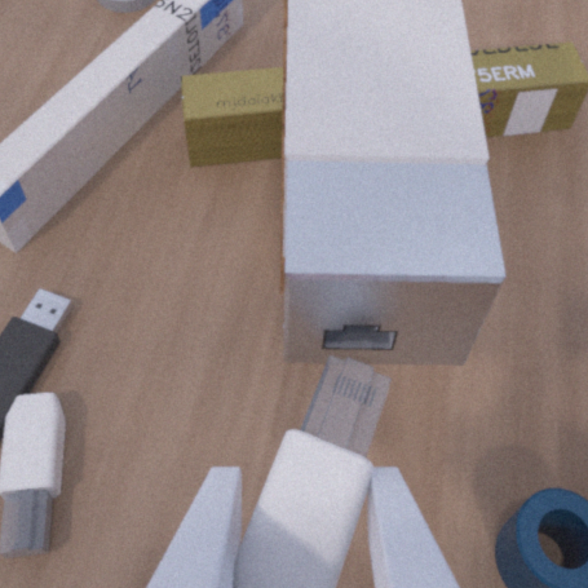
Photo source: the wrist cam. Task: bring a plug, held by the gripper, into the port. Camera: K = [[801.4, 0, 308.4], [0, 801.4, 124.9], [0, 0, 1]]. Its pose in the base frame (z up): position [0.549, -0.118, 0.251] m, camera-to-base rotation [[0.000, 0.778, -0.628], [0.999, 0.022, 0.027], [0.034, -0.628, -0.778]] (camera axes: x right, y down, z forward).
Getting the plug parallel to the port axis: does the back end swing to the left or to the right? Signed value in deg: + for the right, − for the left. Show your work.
Tip at [359, 372]
30 mm back along its center line: [296, 544]
If it were straight, that would be at [367, 558]
The difference has a component of 70.2 px to the left
At about 6.32 px/mm, that's 70.2 / 6.32 = 11.1 mm
Its back end leans asin(11.1 / 30) = 22° that way, so its tip points to the right
Final answer: +22

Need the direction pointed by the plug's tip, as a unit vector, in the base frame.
[-0.93, 0.37, 0.04]

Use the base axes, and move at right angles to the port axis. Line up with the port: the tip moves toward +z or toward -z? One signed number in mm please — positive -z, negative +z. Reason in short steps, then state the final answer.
Move to the right ≈ 0.2 mm, along [0.00, 1.00, 0.10]
Move away from the viewer ≈ -3.7 mm, along [0.00, 0.10, -1.00]
z: 0.2 × 0.1 + -3.7 × -1.0 = 3.7 mm
Final answer: -3.7

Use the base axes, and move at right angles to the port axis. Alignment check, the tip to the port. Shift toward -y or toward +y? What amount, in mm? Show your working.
Move to the right ≈ 0.2 mm, along [0.00, 1.00, 0.10]
Move away from the viewer ≈ -3.7 mm, along [0.00, 0.10, -1.00]
y: 0.2 × 1.0 + -3.7 × 0.1 = -0.2 mm
Final answer: 0.2 mm -y

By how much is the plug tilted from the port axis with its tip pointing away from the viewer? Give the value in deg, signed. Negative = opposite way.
0

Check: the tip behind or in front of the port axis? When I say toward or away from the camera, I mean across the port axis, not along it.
Behind

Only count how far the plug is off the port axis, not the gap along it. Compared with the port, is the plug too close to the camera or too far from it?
Too far

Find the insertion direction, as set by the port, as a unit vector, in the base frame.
[-1.00, 0.00, 0.00]

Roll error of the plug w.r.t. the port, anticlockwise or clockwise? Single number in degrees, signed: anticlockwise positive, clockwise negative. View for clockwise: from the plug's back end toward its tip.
+2

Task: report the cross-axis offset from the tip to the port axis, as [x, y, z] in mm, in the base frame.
[0.0, -0.2, 3.7]

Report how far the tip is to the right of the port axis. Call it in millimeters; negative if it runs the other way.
-0.2

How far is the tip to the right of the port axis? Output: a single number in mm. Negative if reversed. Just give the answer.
-0.2

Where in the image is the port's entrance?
[359, 340]

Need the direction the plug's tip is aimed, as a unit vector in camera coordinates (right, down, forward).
[0.37, -0.74, 0.56]
